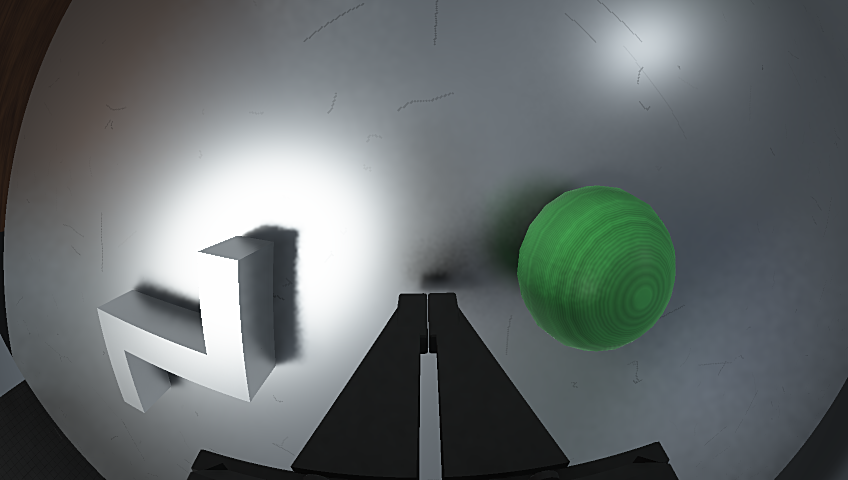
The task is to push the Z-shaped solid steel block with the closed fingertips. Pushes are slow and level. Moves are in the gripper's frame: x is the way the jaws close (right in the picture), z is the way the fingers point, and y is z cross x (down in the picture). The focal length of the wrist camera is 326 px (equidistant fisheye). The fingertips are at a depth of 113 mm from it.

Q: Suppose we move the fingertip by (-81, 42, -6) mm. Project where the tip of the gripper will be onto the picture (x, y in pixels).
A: (248, 383)

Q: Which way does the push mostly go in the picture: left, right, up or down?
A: left

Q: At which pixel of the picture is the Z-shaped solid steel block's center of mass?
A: (177, 338)

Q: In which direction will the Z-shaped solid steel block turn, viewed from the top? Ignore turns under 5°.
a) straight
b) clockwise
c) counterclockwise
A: b

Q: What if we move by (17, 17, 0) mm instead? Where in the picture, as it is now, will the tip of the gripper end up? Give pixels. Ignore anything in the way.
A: (472, 338)

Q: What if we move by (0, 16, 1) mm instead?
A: (428, 334)

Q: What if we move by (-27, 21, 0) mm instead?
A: (357, 346)

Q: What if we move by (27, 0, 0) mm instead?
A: (504, 298)
